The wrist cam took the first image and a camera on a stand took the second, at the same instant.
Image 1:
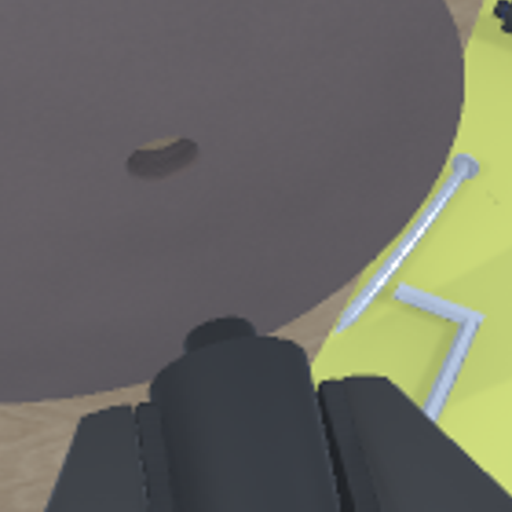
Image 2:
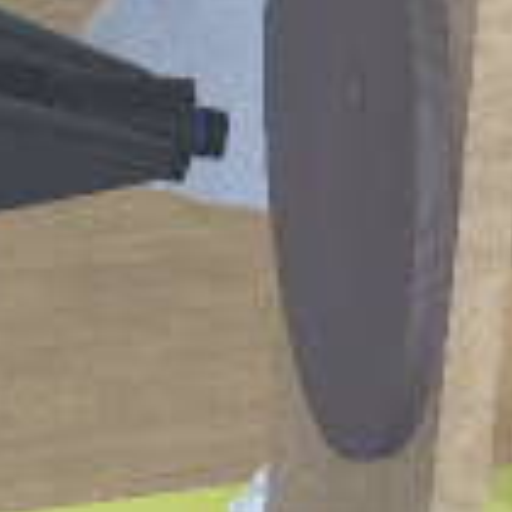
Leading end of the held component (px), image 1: (219, 337)
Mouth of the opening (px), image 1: (163, 161)
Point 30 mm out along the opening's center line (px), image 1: (218, 389)
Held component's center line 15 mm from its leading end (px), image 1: (244, 453)
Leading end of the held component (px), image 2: (223, 135)
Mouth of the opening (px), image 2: (358, 90)
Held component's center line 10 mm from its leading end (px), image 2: (158, 127)
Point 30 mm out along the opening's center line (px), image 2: (165, 96)
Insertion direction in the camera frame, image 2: [0.97, -0.06, 0.22]
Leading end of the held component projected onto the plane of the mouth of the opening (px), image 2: (359, 130)
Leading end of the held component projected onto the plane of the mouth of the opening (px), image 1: (180, 186)

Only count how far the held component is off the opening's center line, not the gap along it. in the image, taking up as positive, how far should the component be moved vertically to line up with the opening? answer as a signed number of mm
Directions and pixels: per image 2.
+6.1 mm

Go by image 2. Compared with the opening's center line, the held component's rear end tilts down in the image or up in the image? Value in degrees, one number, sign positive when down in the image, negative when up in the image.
-8

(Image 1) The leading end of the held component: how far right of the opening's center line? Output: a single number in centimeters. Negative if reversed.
+0.12

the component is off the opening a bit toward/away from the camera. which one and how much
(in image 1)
away, 6.0 mm

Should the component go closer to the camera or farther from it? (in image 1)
Closer
